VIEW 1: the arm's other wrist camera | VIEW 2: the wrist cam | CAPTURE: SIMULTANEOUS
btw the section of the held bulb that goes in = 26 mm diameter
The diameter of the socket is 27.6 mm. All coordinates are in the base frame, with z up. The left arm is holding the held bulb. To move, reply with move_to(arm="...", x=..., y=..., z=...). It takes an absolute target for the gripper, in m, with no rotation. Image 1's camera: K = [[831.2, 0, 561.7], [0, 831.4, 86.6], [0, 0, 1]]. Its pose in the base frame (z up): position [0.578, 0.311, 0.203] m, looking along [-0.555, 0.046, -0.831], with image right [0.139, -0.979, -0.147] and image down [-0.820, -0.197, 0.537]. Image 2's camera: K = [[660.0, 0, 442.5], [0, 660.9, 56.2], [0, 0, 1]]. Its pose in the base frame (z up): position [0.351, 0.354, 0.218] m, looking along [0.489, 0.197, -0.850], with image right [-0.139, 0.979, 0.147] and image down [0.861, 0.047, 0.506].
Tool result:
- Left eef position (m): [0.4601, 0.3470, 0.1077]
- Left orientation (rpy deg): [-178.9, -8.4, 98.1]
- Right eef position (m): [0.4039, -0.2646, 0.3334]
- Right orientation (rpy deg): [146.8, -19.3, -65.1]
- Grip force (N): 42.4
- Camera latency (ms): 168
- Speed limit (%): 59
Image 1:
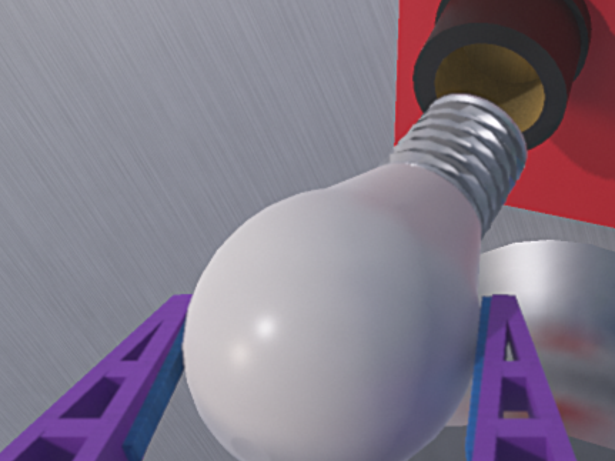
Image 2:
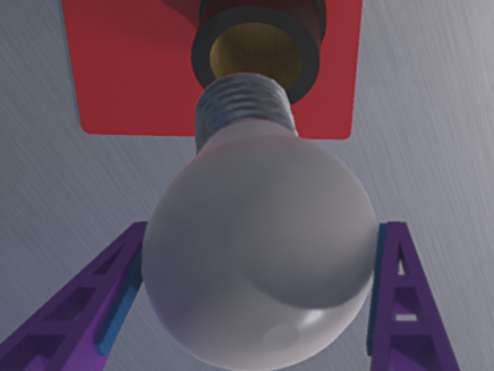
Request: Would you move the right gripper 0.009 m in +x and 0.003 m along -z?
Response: move_to(arm="right", x=0.4129, y=-0.2646, z=0.3304)

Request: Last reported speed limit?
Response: 59%
